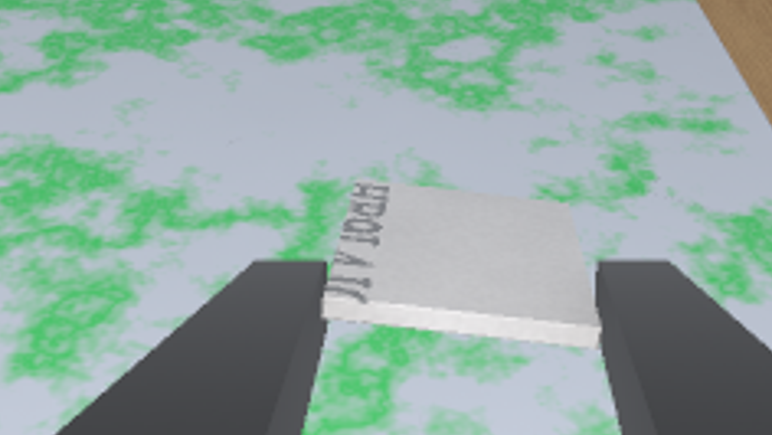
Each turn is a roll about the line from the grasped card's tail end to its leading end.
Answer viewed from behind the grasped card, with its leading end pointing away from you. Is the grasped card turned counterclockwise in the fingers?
no
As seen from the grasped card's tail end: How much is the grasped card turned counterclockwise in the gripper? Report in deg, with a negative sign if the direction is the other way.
-7
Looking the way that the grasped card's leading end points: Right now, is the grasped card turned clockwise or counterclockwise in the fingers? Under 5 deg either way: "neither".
clockwise
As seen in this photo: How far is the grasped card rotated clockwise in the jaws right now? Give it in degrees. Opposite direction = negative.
7
